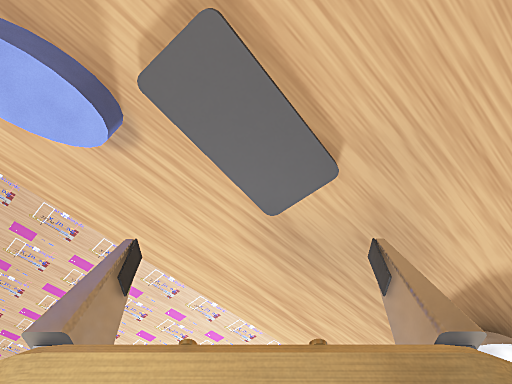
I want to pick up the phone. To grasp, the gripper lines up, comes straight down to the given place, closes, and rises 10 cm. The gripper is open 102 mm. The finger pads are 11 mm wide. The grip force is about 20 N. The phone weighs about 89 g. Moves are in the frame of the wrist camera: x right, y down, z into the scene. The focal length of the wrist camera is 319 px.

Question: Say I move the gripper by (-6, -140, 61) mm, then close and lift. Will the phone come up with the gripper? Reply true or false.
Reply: false

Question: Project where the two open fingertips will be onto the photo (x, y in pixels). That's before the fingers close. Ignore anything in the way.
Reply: (164, 10) and (325, 9)

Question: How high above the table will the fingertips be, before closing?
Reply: 4 mm

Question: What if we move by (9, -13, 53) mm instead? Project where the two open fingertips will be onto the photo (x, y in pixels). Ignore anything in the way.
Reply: (186, 211) and (353, 211)

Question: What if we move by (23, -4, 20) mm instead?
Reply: (198, 233) and (399, 232)
